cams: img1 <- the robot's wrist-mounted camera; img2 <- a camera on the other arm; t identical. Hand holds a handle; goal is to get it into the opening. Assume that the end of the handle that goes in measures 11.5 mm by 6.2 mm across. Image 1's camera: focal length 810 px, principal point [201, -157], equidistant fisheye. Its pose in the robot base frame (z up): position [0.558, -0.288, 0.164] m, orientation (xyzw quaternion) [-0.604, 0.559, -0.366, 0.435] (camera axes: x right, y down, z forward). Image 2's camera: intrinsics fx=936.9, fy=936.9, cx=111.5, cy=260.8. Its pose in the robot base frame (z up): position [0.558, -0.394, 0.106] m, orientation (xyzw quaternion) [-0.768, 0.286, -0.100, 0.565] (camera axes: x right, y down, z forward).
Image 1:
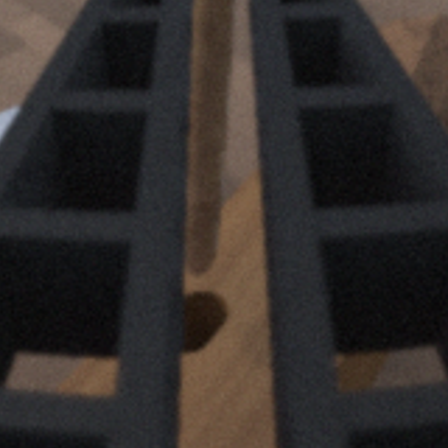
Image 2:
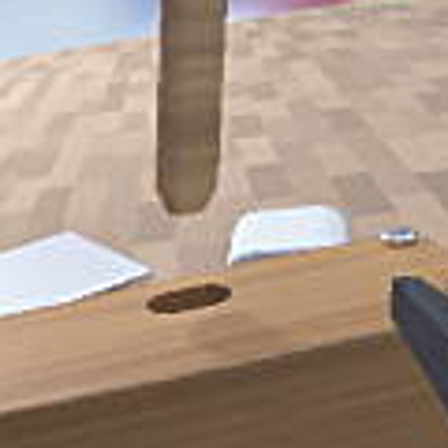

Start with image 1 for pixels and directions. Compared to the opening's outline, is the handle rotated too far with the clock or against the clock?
against
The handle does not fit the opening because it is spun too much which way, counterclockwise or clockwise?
counterclockwise
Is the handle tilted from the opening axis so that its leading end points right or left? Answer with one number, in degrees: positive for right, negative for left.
-5.7
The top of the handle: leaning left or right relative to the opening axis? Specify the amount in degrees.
5.7° right
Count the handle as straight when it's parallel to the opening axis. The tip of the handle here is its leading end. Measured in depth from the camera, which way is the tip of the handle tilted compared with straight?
Toward the camera
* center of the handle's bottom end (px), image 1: [197, 262]
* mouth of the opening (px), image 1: [193, 321]
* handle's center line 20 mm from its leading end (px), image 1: [203, 164]
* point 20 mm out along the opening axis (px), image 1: [187, 251]
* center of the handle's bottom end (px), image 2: [185, 211]
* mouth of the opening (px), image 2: [188, 298]
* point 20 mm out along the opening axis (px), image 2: [171, 188]
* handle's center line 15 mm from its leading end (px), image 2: [189, 121]
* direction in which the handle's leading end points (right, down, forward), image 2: [-0.01, 0.95, 0.31]
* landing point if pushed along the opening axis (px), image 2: [198, 298]
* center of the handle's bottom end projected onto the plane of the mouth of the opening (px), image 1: [202, 316]
